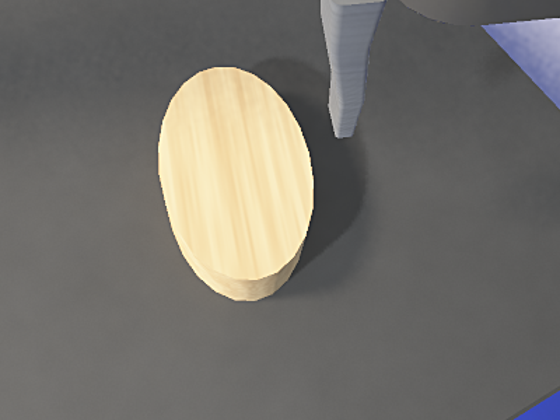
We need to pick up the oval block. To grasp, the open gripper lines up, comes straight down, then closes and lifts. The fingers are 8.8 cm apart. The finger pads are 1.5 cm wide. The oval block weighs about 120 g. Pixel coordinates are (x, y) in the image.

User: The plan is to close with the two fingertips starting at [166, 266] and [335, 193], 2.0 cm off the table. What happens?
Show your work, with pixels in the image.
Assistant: Way in: clear.
The fingers overlap it by 1.0 cm from their tips.
Width at the pads: 6.5 cm
Once gripped, the pads press on it about 15° from head-on.
Weight: about 120 g
Center of mass: [234, 180], 3.0 cm horizontally from the middle of where it's gripped
The pads can hold that.
Answer: It's held firmly, and lifts cleanly.
